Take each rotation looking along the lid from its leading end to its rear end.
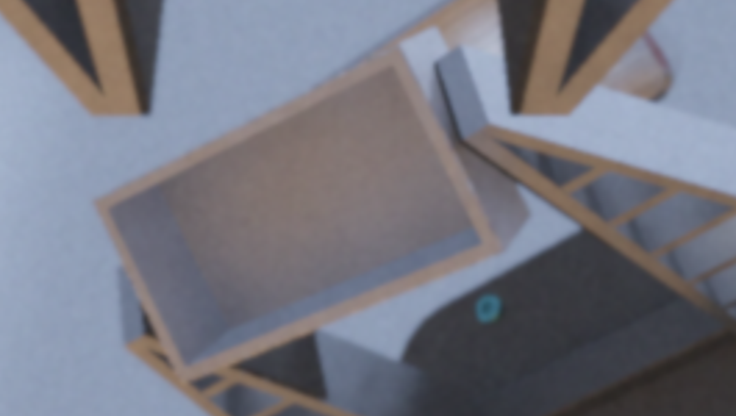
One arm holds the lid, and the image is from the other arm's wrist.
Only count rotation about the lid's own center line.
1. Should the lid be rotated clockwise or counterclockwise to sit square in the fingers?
counterclockwise
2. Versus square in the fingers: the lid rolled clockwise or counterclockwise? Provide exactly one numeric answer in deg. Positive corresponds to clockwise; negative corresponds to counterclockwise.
6
